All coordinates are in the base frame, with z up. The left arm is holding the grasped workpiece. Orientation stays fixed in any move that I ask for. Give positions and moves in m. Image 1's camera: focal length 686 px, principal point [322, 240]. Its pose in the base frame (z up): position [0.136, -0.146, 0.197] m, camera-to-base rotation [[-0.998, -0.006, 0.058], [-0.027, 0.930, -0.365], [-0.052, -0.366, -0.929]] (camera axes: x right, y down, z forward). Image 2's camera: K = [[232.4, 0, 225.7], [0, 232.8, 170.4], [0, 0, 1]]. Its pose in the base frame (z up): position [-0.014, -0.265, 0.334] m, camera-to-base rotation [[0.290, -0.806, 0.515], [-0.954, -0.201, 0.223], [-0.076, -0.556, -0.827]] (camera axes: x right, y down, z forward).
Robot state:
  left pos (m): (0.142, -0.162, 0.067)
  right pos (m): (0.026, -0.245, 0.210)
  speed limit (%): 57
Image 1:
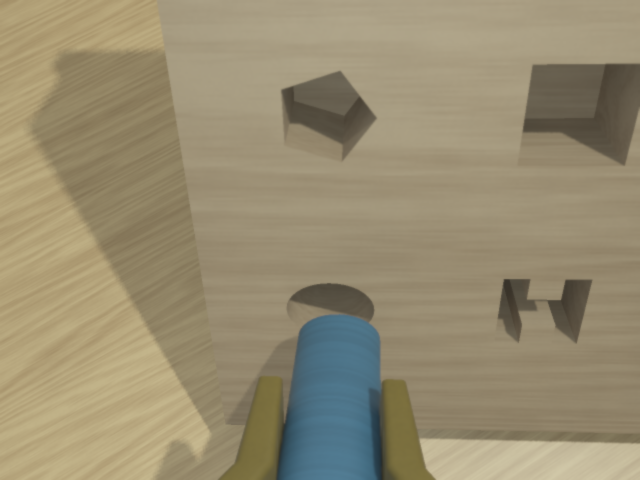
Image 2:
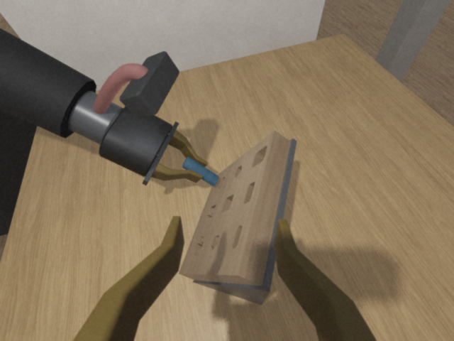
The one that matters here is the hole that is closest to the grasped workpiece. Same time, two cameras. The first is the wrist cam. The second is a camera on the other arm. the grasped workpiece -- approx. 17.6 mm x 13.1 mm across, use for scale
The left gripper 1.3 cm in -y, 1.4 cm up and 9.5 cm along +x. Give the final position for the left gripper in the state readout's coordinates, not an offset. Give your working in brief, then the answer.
Now at (0.142, -0.162, 0.067)
Move by (0.095, -0.013, 0.014)
x: 0.142 + 0.095 = 0.237
y: -0.162 - 0.013 = -0.175
z: 0.067 + 0.014 = 0.081
So: (0.237, -0.175, 0.081)
